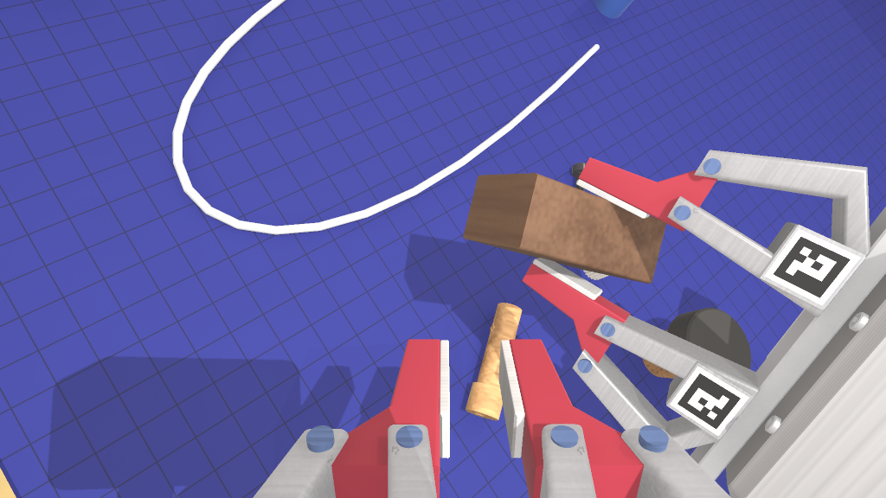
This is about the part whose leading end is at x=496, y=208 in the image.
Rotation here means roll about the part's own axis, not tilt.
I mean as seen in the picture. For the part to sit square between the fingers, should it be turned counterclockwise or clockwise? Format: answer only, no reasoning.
clockwise

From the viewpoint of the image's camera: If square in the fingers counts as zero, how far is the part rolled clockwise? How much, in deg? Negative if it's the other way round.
-21

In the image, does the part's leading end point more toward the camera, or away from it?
toward
